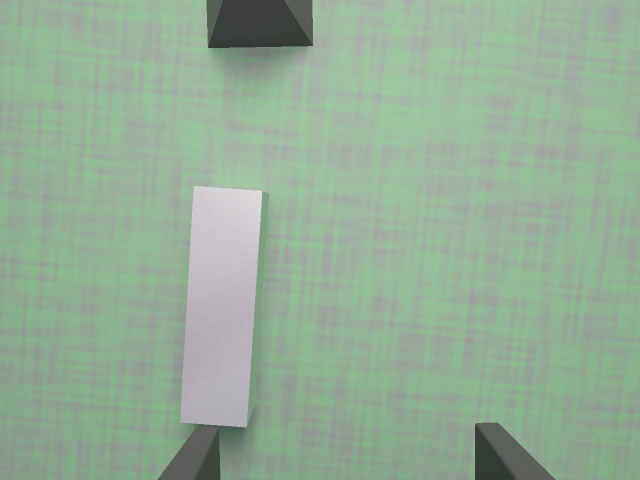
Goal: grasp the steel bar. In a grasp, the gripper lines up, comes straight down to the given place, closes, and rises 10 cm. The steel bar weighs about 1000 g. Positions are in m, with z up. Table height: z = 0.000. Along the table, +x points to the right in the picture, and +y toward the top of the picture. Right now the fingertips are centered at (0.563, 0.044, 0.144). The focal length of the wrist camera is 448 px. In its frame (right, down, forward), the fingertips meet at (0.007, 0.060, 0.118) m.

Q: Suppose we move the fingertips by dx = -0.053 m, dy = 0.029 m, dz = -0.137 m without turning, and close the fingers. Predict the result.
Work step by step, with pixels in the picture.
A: Open fingertips: (180, 282) and (299, 280)
Their height above the table: 0.007 m
Way in: clear.
The fingers overlap it by 0.022 m from their tips.
Width at the pads: 0.036 m
Once gripped, the pads press on it about 5° from head-on.
Weight: about 1000 g
Center of mass: (226, 302), 0.011 m horizontally from the middle of where it's gripped
The pads can hold that.
Answer: It's held firmly, and lifts cleanly.
